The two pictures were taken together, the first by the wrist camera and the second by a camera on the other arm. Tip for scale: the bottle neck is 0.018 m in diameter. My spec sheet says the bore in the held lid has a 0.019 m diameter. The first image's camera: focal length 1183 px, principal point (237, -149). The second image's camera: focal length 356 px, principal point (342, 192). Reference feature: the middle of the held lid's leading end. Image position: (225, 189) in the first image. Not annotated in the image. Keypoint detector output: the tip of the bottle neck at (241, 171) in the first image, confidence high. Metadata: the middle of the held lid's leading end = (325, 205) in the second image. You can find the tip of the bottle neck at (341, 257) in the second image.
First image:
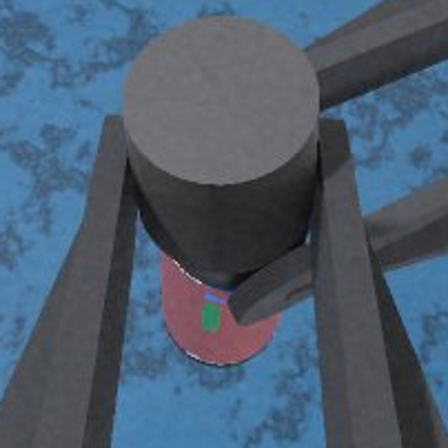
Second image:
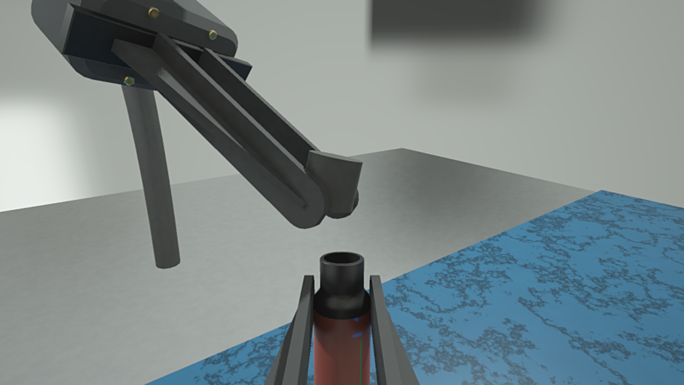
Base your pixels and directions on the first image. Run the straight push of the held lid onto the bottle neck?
No. Swing the held lid's rear end 5° to the right and 11° toward the viewer, pivoting on its leading end. Move the held lid 1.7 mm to the right and 9.4 mm away from the viewer. Then guide it straight on.
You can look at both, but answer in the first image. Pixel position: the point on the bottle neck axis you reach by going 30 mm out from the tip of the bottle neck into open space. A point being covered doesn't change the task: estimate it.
(253, 90)
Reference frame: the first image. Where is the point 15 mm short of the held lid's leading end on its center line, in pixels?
(222, 123)
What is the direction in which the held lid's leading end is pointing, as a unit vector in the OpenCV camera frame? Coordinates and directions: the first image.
[0.02, 0.71, 0.70]
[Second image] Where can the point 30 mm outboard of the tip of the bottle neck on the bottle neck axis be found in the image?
(341, 183)
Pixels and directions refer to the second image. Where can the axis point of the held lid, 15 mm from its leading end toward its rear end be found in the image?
(333, 170)
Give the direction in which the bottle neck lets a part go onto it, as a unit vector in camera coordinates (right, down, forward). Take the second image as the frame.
[0.00, 0.99, 0.13]
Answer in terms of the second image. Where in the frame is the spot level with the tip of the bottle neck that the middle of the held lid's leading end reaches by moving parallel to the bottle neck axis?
(326, 252)
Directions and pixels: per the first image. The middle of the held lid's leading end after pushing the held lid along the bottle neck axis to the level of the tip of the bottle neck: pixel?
(220, 235)
